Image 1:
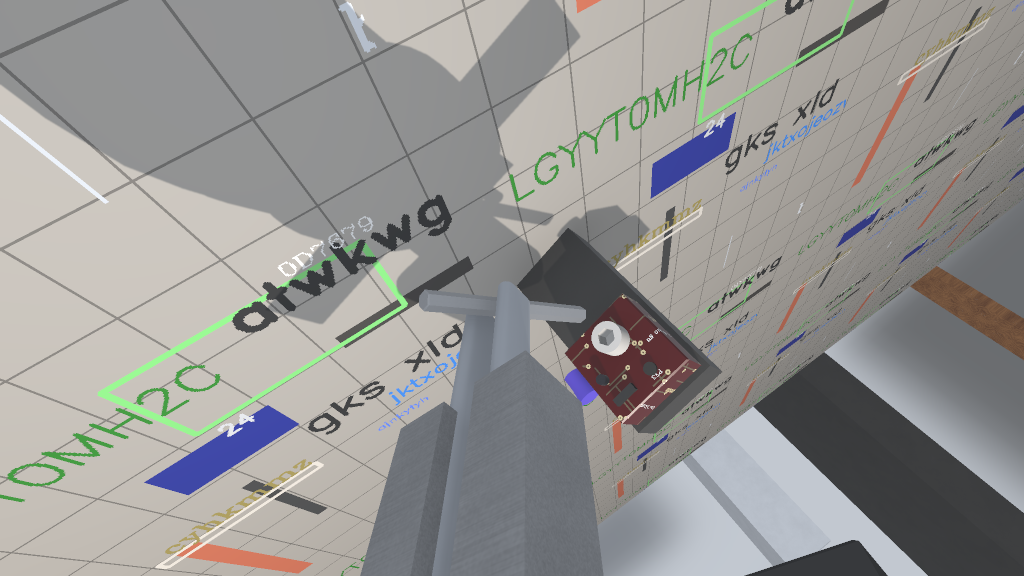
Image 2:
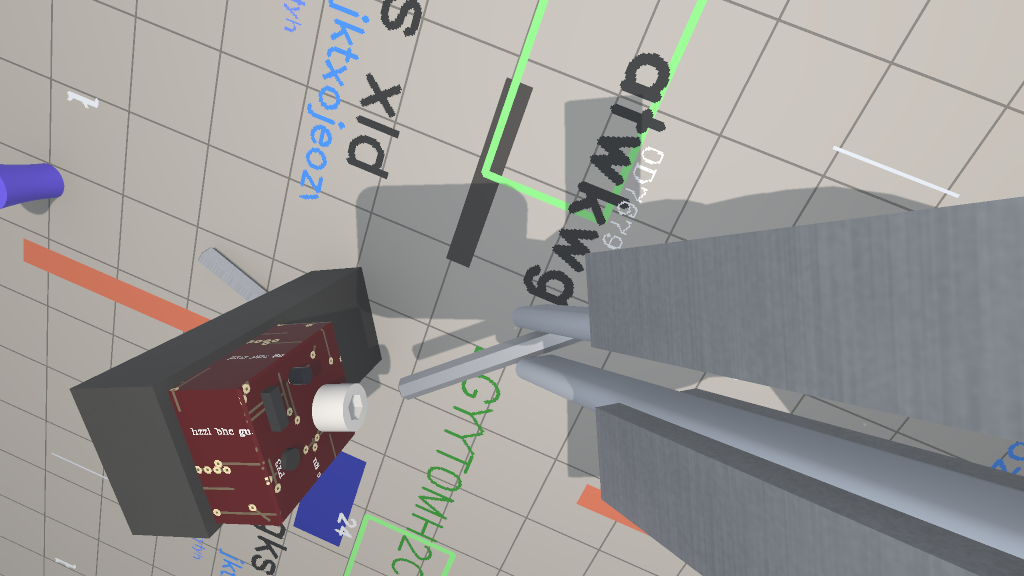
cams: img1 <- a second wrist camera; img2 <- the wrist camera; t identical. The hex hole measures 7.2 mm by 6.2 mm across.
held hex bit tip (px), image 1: [581, 314]
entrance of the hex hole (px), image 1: [606, 336]
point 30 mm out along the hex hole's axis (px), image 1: [569, 322]
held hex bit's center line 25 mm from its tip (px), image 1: [532, 310]
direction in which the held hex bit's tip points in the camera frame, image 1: [0.76, 0.10, 0.65]
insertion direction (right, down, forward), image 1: [0.56, 0.24, 0.79]
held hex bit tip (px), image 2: [403, 389]
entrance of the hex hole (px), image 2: [355, 407]
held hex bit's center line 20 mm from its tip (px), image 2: [468, 366]
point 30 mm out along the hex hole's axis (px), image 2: [465, 405]
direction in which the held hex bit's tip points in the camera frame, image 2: [-0.92, 0.34, 0.19]
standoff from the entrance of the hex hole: 9 mm
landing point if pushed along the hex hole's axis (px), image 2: [371, 390]
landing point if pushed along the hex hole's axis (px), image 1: [591, 319]
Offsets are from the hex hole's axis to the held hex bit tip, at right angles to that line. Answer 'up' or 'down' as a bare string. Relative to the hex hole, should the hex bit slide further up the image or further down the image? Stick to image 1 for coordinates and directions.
down
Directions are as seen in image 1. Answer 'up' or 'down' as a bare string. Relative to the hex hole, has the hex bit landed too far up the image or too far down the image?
up
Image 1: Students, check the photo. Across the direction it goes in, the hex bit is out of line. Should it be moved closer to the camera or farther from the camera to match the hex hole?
Closer
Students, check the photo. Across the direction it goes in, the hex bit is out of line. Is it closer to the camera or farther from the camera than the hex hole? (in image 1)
Farther
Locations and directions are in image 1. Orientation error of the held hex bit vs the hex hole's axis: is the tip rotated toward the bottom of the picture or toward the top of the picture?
up
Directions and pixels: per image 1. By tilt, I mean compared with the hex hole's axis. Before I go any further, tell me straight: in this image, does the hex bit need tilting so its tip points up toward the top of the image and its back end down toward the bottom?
No
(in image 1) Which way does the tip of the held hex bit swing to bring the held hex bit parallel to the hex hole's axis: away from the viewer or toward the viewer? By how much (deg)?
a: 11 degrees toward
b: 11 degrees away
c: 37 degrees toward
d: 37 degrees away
b
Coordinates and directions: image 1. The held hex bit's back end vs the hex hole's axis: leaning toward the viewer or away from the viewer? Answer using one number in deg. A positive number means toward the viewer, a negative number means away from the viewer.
-11
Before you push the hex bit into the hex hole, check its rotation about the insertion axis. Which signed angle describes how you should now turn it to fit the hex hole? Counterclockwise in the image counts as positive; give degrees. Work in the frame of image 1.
+15°
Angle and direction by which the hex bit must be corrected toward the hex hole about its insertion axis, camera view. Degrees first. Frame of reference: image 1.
15° counterclockwise
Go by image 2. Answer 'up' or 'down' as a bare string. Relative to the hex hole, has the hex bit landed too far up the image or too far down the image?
up
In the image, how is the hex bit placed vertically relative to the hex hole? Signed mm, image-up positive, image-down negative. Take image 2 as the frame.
+4 mm
